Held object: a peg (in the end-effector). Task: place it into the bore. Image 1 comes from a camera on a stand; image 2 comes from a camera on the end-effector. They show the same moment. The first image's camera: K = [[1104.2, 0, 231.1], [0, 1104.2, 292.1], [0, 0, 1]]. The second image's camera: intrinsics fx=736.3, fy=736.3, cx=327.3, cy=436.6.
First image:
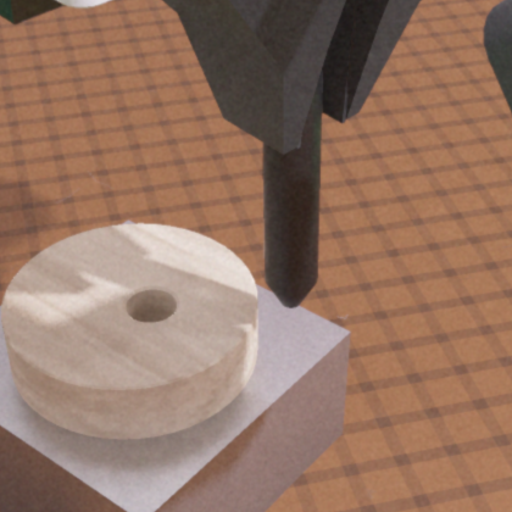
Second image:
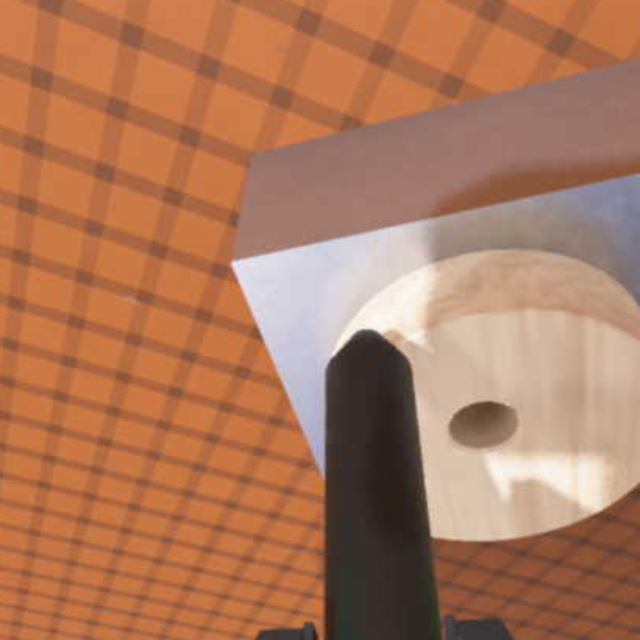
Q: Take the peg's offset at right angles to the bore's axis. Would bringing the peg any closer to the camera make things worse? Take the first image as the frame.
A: Yes
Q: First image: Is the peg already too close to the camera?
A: Yes
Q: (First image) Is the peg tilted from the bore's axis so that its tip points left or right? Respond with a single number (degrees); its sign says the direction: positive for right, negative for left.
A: +1
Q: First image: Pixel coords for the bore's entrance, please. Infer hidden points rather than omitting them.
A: [151, 303]
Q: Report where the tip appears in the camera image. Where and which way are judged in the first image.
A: [291, 301]
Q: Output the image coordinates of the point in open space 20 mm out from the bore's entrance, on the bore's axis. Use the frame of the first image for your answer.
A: [145, 234]
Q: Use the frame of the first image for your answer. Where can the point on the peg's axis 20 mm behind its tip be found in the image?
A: [291, 229]
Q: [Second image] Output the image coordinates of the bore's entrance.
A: [483, 428]
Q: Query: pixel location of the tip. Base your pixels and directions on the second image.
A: [366, 340]
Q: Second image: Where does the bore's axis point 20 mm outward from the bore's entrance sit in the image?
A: [499, 524]
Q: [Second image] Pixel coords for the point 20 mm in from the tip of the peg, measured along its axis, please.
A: [372, 449]
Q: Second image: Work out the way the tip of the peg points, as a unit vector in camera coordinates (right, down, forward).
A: [0.00, -0.74, 0.67]
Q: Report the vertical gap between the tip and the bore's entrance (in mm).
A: 7.2
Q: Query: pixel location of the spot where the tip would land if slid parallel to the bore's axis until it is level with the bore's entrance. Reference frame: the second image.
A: [366, 308]
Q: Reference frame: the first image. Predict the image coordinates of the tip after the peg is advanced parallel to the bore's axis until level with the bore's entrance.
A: [290, 325]
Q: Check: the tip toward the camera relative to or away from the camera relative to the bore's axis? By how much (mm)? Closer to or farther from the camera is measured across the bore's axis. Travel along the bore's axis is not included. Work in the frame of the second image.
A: 28.6 mm toward
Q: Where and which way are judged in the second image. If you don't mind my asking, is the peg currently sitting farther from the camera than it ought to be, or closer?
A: closer
